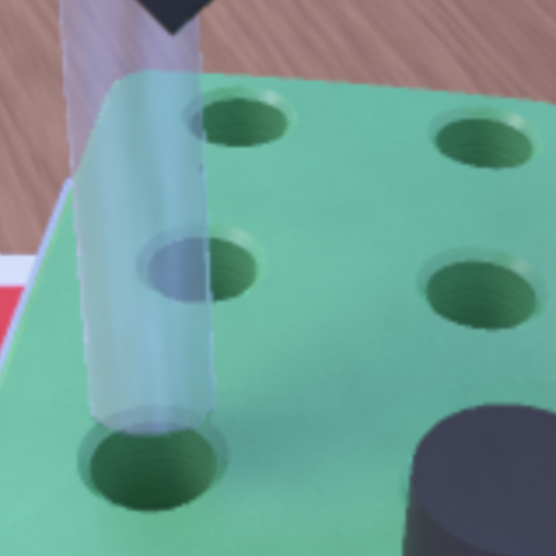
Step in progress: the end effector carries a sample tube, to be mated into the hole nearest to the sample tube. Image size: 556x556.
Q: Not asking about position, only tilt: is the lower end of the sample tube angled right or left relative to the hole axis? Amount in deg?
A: 0 deg
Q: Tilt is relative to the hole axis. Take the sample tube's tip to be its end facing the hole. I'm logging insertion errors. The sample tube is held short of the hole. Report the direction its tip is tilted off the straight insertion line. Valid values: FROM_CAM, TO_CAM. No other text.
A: TO_CAM
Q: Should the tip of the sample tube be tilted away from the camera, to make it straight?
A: Yes
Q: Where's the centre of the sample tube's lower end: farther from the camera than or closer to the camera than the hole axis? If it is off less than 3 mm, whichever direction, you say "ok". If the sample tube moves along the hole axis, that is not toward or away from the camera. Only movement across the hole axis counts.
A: ok
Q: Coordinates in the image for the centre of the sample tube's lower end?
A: (153,412)
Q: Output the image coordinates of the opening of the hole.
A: (152,456)
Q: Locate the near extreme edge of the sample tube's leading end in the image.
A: (154,436)
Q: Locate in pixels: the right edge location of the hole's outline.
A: (216,452)
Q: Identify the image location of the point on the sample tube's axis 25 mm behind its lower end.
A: (142,234)
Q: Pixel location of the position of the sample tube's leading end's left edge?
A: (97,416)
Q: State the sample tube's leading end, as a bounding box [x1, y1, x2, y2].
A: [97, 390, 209, 436]
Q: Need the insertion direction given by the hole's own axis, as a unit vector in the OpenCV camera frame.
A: [0.02, 0.63, 0.78]
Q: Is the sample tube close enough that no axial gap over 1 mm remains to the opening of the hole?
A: No
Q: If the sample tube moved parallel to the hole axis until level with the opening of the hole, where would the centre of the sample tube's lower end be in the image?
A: (155,456)
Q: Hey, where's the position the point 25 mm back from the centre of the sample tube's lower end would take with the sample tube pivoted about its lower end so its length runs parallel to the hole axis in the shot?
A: (144,264)
